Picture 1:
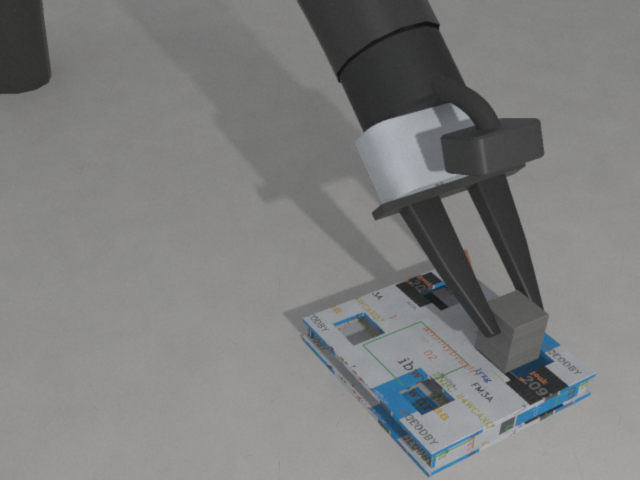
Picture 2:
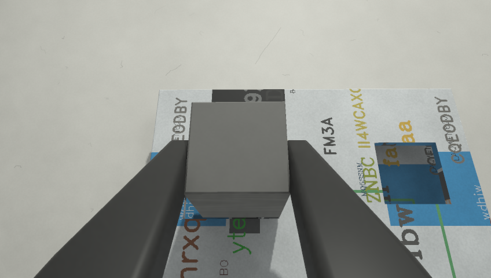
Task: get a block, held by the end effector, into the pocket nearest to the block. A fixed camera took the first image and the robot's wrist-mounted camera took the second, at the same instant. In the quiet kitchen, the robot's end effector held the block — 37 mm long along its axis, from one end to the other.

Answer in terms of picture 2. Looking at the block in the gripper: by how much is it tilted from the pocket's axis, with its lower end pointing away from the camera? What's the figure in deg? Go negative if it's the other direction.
-1
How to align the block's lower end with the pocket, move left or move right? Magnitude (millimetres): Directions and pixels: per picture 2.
left, 3 mm
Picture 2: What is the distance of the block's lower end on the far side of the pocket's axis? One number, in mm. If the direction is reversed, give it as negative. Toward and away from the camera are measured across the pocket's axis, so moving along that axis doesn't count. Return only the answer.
-4
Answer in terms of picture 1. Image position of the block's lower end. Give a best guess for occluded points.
(506, 352)
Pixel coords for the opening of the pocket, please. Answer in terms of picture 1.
(514, 354)
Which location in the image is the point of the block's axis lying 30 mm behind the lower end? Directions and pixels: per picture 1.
(514, 317)
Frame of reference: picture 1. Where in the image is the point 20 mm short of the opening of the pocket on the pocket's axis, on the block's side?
(519, 330)
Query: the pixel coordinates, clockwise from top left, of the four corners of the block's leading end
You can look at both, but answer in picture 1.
(475, 347), (507, 333), (537, 358), (504, 373)
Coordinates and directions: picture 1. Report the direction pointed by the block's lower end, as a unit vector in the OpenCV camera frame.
[-0.05, 0.82, 0.57]
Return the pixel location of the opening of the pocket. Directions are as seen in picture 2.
(232, 172)
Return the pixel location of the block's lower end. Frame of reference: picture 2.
(241, 180)
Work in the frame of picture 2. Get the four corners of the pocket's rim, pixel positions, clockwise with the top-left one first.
(189, 131), (275, 130), (279, 218), (183, 218)
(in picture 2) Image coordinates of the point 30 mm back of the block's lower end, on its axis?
(238, 153)
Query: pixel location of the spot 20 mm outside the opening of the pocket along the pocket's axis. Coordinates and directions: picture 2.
(229, 155)
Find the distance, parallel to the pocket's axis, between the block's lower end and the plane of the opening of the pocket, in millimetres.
1 mm
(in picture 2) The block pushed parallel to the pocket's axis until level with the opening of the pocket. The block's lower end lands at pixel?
(241, 180)
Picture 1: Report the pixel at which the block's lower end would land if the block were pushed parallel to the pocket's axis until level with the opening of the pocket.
(506, 353)
